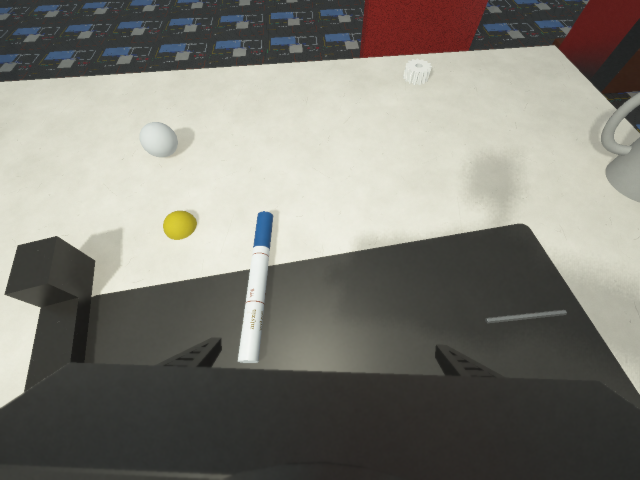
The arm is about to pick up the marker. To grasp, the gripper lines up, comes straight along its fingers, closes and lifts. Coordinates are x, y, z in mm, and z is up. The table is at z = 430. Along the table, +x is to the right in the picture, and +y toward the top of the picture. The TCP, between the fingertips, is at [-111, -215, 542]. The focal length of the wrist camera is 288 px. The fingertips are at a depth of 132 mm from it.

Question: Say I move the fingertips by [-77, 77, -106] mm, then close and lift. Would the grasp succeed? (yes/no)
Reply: yes

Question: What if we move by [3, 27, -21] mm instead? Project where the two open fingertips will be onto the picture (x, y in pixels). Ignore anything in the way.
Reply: [246, 301] and [418, 306]

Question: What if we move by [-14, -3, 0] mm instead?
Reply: [190, 350] and [405, 357]

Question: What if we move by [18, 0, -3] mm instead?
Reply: [262, 345] and [473, 351]

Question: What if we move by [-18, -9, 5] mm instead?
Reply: [171, 363] and [399, 371]
